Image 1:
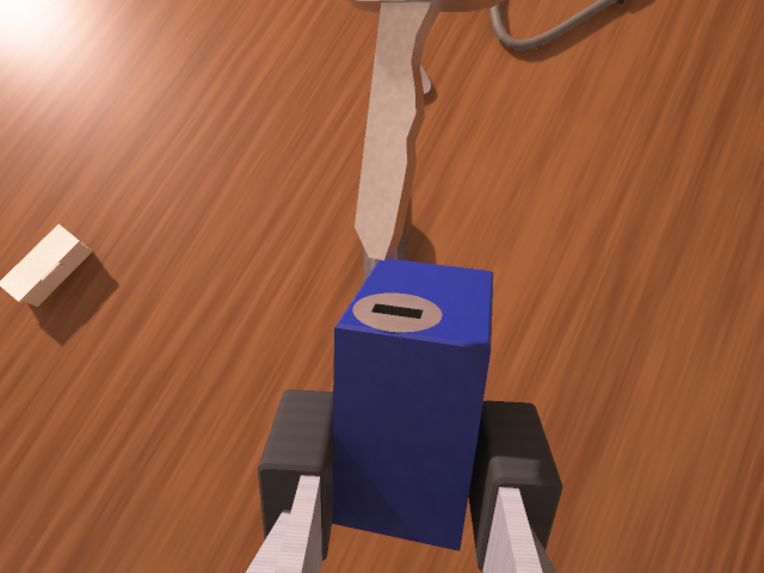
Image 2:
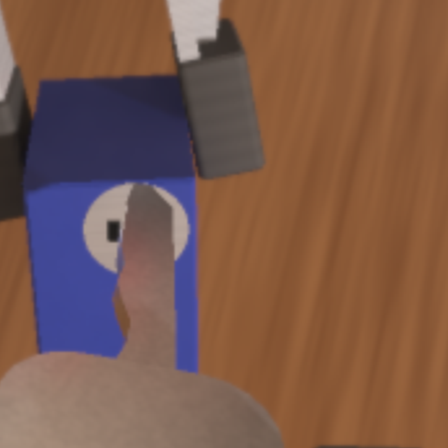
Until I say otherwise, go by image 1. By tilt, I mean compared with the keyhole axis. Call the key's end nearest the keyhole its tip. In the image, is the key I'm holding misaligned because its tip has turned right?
No

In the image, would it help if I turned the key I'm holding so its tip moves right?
Yes

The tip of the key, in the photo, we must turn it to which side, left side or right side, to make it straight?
right

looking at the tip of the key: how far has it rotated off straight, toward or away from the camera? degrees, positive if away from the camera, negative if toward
-11°

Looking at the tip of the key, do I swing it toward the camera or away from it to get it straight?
Away

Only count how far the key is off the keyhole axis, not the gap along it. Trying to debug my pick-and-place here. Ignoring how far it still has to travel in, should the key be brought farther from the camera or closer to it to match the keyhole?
Farther

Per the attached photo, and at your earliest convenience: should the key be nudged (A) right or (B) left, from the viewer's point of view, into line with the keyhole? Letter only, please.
A
